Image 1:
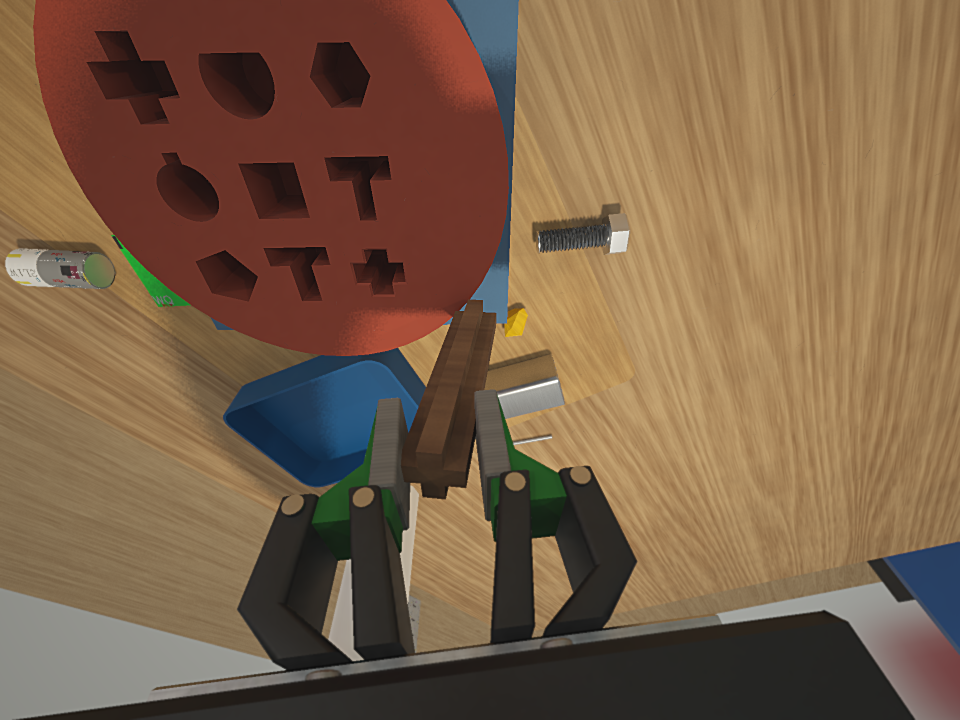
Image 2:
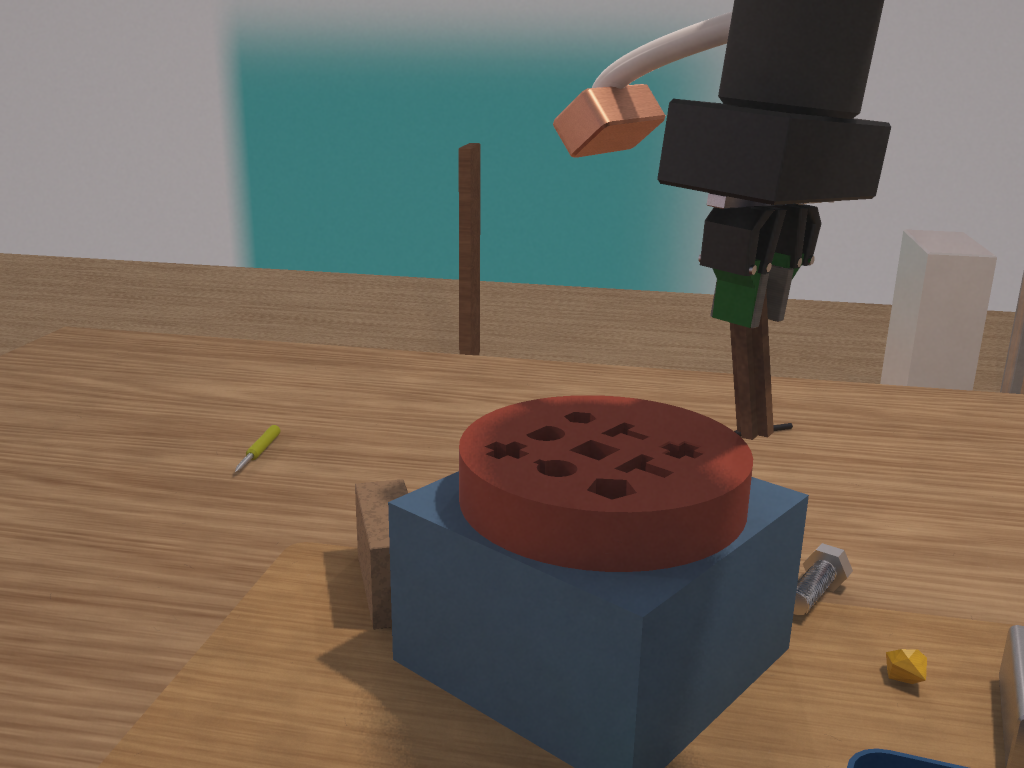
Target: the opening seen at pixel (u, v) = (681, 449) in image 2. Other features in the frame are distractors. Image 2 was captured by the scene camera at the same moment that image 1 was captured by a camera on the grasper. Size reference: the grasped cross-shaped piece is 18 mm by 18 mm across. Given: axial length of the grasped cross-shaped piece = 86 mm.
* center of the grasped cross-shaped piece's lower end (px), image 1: (475, 318)
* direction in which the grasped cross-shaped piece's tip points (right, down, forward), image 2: [0.15, 0.91, 0.38]
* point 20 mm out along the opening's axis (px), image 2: (684, 413)
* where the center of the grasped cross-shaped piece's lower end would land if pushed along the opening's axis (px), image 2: (754, 438)
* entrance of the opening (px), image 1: (379, 273)
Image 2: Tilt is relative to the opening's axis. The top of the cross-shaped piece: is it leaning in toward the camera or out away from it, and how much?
In toward the camera, 5 degrees
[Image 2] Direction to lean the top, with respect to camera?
Away from the camera.
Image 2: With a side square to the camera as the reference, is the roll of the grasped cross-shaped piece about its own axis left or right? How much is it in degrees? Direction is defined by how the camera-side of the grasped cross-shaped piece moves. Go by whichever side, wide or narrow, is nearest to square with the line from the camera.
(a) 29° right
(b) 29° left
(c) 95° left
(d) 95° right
b
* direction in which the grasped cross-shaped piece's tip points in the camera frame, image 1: [0.13, -0.56, 0.82]
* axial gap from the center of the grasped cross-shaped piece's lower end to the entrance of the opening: 3.8 mm
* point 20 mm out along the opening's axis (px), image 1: (369, 298)
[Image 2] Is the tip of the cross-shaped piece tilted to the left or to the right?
The tip is tilted to the right.
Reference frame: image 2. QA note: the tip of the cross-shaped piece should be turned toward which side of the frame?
Left
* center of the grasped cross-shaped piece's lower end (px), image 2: (755, 431)
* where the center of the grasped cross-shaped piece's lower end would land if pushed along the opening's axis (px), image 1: (475, 313)
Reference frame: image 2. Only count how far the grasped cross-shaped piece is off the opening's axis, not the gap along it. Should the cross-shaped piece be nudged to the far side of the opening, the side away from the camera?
No
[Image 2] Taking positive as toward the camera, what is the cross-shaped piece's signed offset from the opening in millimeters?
-25.3 mm
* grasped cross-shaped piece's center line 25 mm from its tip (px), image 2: (752, 388)
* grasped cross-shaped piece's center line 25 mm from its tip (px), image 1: (467, 349)
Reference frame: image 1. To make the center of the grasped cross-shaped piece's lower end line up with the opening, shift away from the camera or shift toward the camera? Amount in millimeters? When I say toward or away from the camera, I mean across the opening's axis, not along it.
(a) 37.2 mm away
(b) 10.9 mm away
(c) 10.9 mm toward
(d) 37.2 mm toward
c
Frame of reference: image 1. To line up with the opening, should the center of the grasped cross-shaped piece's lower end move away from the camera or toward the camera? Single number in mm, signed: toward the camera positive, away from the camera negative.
10.9
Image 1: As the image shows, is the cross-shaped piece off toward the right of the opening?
Yes
